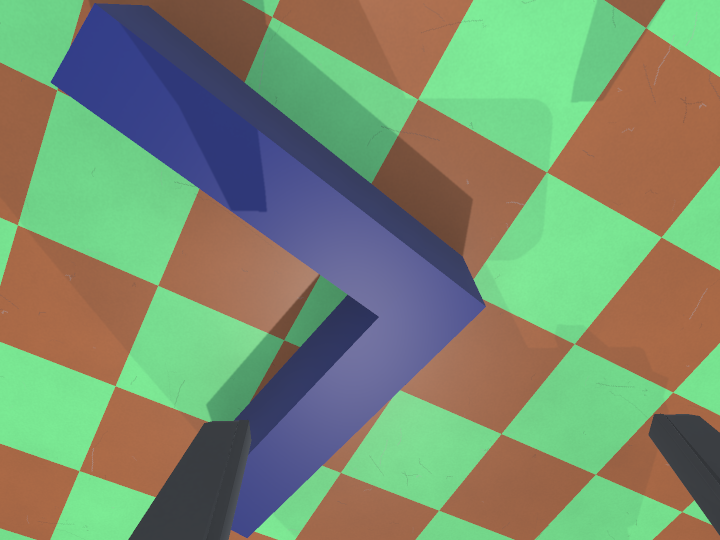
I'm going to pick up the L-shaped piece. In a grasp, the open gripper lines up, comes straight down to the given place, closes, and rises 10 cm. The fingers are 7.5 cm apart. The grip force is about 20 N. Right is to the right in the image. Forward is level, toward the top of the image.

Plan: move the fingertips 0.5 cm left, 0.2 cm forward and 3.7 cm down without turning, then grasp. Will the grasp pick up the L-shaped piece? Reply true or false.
false

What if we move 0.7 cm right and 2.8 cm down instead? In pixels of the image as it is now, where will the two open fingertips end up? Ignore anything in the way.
(300, 347) and (621, 342)

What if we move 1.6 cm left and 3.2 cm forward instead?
(135, 273) and (597, 268)
